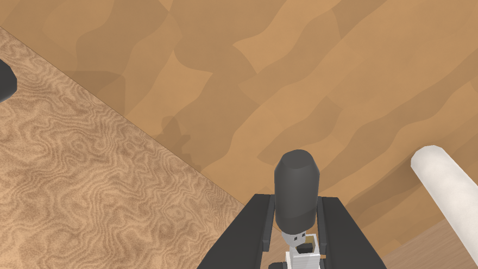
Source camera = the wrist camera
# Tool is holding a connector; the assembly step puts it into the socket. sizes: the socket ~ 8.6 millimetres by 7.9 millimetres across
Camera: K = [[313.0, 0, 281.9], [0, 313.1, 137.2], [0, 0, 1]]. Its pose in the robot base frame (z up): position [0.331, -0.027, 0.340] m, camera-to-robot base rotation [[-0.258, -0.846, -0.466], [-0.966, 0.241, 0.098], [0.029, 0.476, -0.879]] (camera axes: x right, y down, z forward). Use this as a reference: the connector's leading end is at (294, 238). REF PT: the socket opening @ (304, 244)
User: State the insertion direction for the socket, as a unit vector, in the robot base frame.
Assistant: [-0.95, 0.26, -0.15]

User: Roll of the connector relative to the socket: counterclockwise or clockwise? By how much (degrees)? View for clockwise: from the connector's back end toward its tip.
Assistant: Counterclockwise, 22.5°

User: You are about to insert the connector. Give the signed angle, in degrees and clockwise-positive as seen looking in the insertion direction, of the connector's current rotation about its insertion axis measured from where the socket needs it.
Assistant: -22.5°

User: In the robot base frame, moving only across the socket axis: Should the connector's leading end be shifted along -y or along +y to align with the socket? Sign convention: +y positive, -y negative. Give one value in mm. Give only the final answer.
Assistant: -4

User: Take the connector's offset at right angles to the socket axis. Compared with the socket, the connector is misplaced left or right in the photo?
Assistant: Left

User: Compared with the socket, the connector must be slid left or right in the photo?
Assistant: Right

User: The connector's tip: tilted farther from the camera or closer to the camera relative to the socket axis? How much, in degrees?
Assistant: Closer, 0.1°

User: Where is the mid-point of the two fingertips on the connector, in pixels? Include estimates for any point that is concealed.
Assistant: (295, 199)

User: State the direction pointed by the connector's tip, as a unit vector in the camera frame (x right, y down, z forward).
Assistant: [0.00, 0.80, 0.60]

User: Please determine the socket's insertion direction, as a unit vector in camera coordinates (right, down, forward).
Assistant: [-0.01, 0.80, 0.60]

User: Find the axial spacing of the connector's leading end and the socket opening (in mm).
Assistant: 3 mm

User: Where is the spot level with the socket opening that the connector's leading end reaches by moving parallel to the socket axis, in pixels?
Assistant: (294, 243)

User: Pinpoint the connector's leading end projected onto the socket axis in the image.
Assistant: (305, 239)
